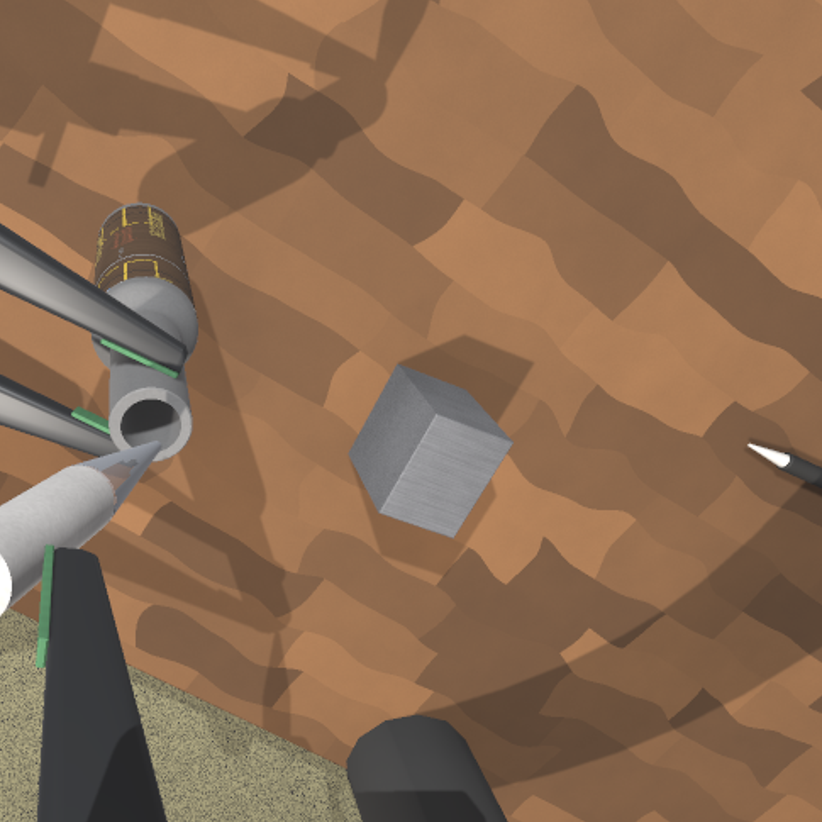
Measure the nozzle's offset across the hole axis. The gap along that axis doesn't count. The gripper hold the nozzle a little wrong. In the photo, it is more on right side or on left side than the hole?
Right side

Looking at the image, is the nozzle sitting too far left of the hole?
No

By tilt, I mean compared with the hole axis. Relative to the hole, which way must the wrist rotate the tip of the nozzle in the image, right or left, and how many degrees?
Left, 16 degrees

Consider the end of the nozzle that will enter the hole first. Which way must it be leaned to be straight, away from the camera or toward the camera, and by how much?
Toward the camera, 19°

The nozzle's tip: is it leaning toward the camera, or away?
away

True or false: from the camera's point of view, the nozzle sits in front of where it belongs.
False

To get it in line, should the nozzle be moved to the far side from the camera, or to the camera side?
To the camera side, 1.3 mm.

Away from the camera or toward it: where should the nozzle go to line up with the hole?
Toward it
